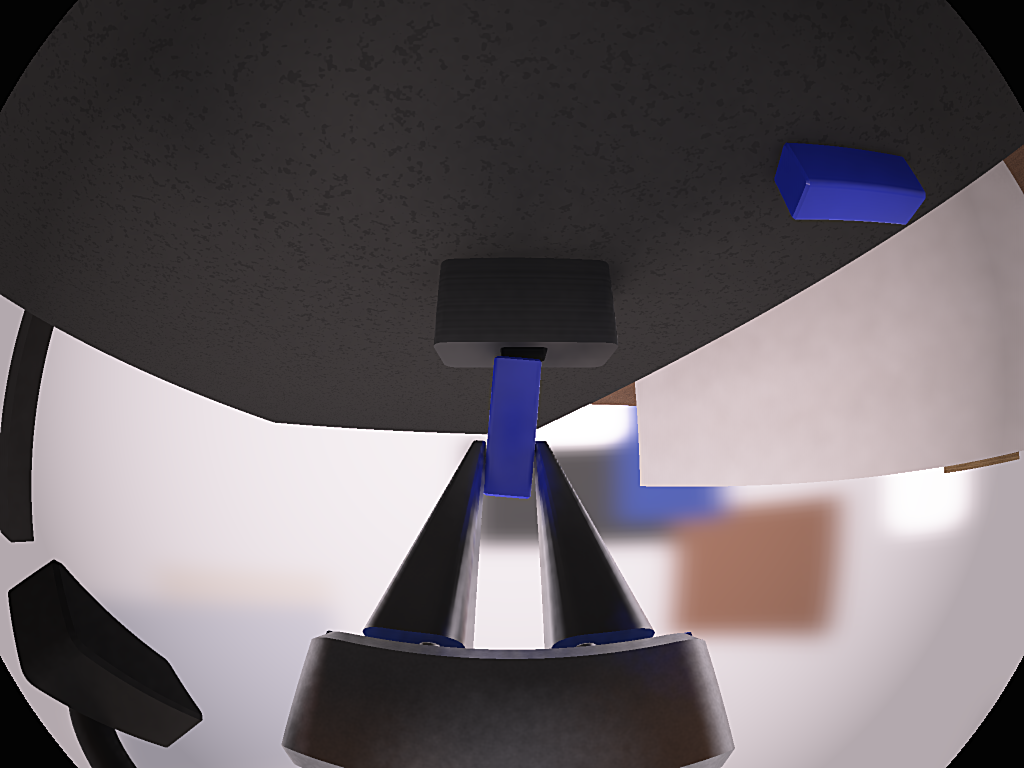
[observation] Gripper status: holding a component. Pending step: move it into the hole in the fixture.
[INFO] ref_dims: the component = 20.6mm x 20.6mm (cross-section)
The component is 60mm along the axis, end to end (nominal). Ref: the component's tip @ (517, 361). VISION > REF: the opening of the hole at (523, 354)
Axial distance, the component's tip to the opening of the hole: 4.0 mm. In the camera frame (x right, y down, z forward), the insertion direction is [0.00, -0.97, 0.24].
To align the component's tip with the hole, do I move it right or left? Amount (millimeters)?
2.6 mm right
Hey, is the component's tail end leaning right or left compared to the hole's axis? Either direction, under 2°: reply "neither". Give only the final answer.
Left
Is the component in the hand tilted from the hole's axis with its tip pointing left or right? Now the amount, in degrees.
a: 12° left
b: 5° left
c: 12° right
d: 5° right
d
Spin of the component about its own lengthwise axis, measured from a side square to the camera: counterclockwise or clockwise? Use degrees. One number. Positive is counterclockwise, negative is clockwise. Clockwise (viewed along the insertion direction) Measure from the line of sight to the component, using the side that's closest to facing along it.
0
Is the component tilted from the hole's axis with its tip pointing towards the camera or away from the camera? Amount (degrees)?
7° towards
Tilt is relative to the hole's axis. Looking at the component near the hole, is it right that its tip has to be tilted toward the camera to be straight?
No
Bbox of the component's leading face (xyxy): [496, 355, 539, 366]
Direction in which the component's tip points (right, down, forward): [0.08, -0.99, 0.11]
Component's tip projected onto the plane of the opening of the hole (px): (517, 353)
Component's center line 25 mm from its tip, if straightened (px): (518, 415)
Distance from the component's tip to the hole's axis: 3.6 mm
